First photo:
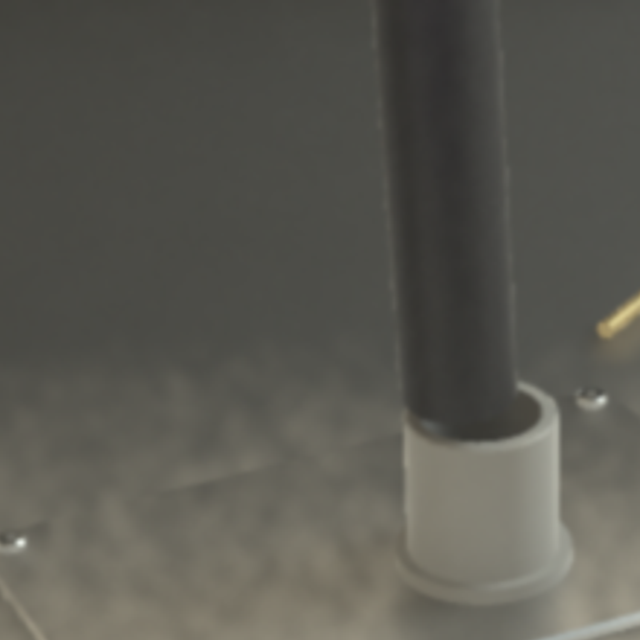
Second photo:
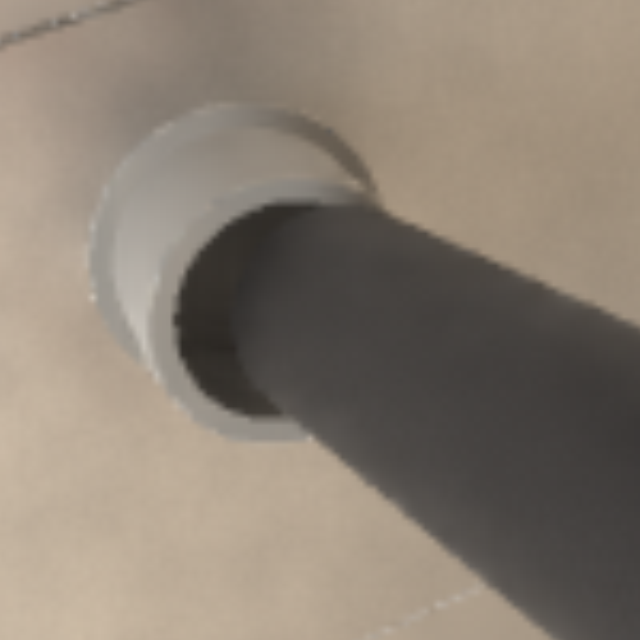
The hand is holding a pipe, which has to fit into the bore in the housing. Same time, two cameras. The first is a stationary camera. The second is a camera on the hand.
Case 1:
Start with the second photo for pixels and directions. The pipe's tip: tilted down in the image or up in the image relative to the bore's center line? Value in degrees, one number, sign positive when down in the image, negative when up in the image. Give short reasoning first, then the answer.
Tip at (338,310)
50 mm back along its center line: (520,424)
If it were straight, that would be at (490,492)
The difference has a component of 62.0 px up in the image
At about 14.5 px/mm, that's 62.0 / 14.5 = 4.3 mm
Its back end leans asin(4.3 / 50) = 5° that way, so its tip points down in the image
=> 5

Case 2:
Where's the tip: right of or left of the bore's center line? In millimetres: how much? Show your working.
Tip at (338,310), bore at (288,310)
Gap along the axis ≈ 4.5 mm
Pushed straight in, it lands at (327,298)
Its miss has a component of 39.9 px right
Scale that way ≈ 11.5 px/mm
Offset = 39.9 / 11.5 = 3.5 mm
=> 3.5 mm right

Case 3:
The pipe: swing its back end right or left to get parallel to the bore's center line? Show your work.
Tip at (338,310)
50 mm back along its center line: (520,424)
If it were straight, that would be at (490,492)
The difference has a component of 32.1 px right
At about 14.46 px/mm, that's 32.1 / 14.46 = 2.2 mm
Its back end leans asin(2.2 / 50) = 3° that way, so its tip points left
=> Left

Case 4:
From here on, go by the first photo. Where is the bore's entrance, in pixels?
(480,412)

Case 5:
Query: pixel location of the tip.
(458,391)

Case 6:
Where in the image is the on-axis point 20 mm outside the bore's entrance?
(478,298)

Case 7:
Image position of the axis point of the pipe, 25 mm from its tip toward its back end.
(450,254)

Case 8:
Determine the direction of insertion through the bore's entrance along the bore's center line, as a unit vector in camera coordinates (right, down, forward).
[-0.03, 0.87, 0.49]

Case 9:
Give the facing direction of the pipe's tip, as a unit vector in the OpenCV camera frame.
[0.00, 0.82, 0.57]

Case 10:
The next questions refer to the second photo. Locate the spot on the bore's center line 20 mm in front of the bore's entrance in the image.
(334,371)

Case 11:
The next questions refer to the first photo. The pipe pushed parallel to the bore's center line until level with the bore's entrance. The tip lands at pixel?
(459,416)

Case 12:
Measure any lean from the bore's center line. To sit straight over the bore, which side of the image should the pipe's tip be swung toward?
Left

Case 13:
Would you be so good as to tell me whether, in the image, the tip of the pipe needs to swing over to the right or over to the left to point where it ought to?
It needs to swing 2° over to the left.

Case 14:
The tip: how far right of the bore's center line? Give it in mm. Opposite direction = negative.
-3.3

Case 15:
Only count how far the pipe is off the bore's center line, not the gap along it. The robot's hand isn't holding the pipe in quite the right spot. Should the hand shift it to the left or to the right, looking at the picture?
It should shift it to the right.
